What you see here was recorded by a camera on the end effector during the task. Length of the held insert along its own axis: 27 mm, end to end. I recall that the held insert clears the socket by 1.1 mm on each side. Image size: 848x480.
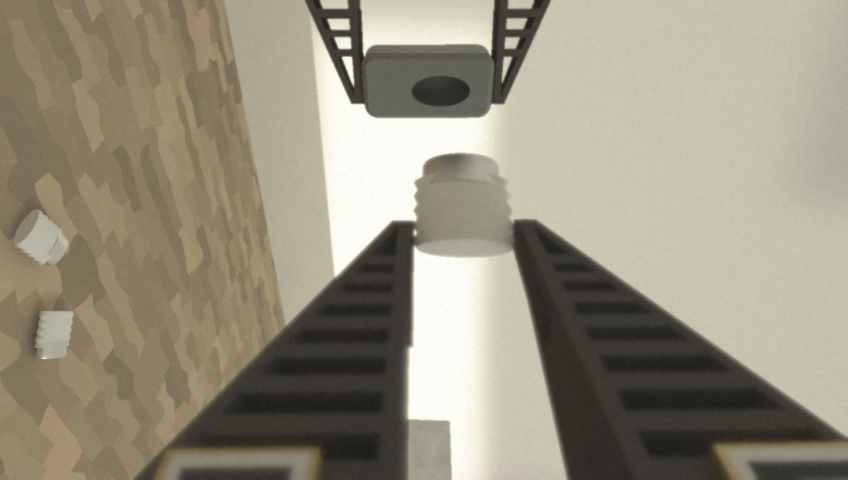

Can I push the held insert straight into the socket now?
Not yet. Tilt the held insert's back end 4.3° to the right and 20.7° toward the viewer, pivoting on its leading end. Move the held insert 0.0026 m to the left and 0.0011 m away from the viewer. Then slide it straight in.
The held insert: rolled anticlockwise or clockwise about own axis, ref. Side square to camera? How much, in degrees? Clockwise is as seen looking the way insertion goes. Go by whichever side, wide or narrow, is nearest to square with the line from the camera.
5.9° clockwise
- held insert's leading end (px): (460,164)
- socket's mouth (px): (440,91)
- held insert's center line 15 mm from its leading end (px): (462,208)
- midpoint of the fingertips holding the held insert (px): (463,231)
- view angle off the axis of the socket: 17.7°
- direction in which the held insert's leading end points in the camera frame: [0.00, -0.83, 0.56]
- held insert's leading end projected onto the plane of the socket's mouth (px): (447,87)
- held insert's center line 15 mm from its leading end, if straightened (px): (464,191)
